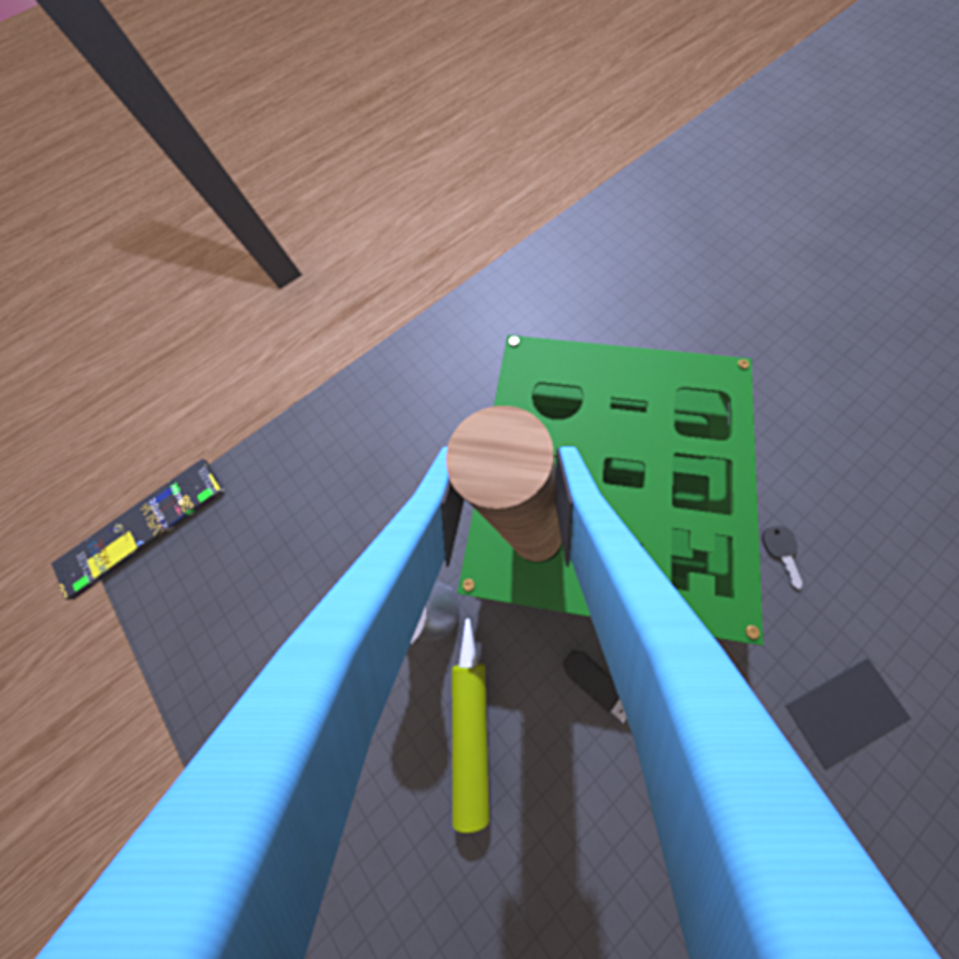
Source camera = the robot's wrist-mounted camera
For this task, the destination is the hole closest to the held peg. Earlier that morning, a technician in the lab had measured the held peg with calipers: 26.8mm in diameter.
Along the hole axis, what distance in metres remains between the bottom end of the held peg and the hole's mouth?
Can't tell exactly when looking along the axis: probably 0.0000 to 0.0230 m. A look from the side would settle it.

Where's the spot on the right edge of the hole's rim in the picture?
(563, 537)

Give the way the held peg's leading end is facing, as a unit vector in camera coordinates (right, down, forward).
[0.12, 0.35, 0.93]

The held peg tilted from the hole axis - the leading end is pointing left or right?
right

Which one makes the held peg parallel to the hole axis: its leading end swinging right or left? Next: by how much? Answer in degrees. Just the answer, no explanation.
left, 4°

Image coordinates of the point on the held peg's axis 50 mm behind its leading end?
(527, 515)

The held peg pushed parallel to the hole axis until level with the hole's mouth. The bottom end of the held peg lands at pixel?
(536, 537)

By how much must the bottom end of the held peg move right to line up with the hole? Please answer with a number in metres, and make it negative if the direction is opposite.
0.0010

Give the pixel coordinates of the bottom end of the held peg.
(536, 534)

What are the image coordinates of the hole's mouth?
(538, 537)

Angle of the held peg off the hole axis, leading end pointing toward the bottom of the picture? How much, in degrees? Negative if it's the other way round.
1
